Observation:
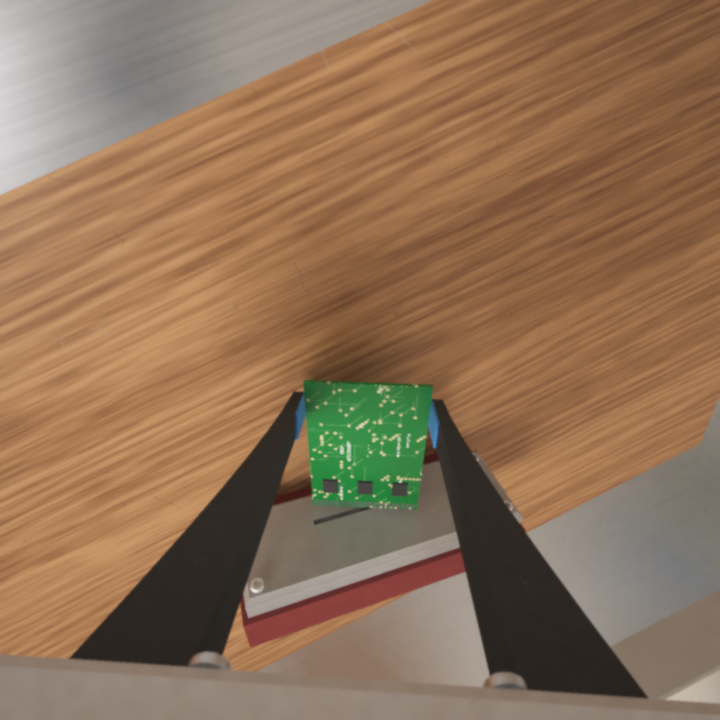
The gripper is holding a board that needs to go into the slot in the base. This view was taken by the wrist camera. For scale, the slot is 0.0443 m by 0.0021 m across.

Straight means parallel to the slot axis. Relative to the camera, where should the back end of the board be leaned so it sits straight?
Toward the camera

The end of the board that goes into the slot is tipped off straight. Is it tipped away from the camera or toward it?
toward

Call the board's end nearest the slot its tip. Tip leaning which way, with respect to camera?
Toward the camera.

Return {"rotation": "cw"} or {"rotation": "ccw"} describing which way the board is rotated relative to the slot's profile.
{"rotation": "cw"}

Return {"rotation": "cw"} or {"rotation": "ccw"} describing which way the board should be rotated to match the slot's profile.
{"rotation": "ccw"}

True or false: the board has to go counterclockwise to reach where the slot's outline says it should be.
True.
